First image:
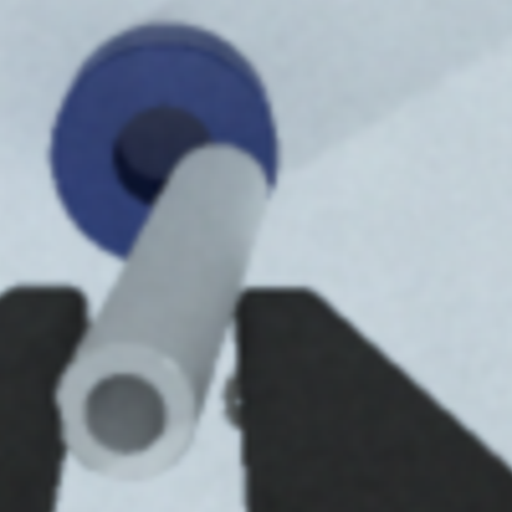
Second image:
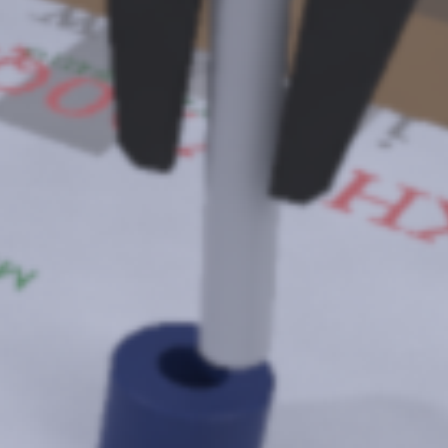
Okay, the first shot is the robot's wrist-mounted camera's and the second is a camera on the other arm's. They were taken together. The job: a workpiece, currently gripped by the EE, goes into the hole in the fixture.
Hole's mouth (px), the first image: (164, 157)
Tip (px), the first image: (219, 194)
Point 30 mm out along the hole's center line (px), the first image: (156, 243)
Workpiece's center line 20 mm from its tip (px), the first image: (188, 265)
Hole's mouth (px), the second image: (193, 366)
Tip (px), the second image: (235, 346)
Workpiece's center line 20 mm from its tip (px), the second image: (242, 184)
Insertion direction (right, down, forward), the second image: [-0.08, 0.81, 0.58]
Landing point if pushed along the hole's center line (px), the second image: (227, 385)
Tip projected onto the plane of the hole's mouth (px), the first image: (218, 180)

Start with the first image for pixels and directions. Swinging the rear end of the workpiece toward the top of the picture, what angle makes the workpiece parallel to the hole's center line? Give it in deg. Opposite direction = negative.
2

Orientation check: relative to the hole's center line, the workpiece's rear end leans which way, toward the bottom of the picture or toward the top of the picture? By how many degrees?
Down, 2°

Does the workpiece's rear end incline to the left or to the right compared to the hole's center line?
Left

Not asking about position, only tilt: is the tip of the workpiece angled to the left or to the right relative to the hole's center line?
Right

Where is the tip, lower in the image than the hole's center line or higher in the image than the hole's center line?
Lower
